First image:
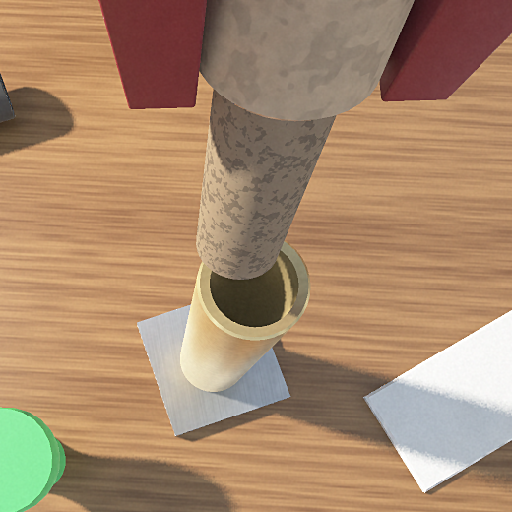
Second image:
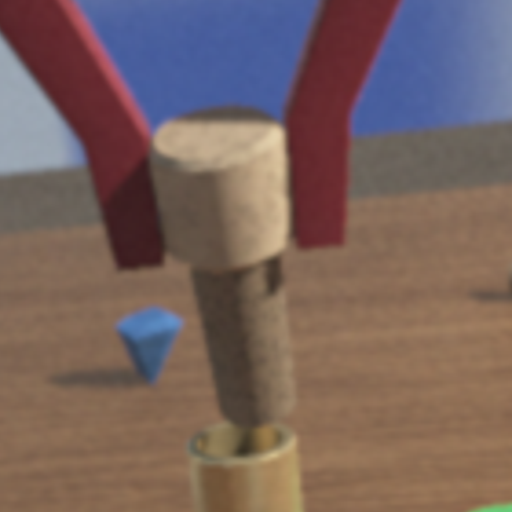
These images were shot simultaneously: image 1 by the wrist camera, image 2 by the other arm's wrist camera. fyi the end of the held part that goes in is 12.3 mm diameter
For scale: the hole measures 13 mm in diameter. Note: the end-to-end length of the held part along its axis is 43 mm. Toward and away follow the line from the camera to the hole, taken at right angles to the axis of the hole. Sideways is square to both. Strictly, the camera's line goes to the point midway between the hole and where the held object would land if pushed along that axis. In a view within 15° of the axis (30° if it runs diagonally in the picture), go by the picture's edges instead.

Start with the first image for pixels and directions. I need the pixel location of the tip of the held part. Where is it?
(237, 244)

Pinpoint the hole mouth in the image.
(254, 283)

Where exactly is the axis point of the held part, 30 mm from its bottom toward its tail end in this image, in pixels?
(292, 33)

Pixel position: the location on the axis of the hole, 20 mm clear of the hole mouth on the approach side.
(283, 229)

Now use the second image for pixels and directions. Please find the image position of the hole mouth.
(240, 440)

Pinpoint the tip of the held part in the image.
(257, 404)

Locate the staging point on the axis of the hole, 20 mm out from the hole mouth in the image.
(225, 313)

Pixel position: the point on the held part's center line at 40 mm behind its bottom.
(217, 153)

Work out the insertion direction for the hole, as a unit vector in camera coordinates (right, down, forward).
[0.12, 0.92, 0.38]

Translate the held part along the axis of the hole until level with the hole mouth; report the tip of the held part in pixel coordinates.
(262, 446)

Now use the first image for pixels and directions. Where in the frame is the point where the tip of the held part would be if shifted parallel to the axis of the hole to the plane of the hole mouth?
(231, 261)

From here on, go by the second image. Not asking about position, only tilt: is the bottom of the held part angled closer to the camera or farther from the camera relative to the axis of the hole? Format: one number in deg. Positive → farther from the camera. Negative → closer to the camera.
+16

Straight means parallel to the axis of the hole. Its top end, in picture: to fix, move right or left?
right

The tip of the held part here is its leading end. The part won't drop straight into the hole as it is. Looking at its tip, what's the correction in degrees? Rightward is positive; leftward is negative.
-3°

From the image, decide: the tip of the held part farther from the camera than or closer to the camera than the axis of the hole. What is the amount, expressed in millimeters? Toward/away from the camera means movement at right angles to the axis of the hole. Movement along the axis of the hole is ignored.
closer, 3.5 mm

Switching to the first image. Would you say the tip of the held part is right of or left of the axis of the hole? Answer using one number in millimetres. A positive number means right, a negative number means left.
-4.4

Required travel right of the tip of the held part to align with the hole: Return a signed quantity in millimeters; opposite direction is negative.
+4.4
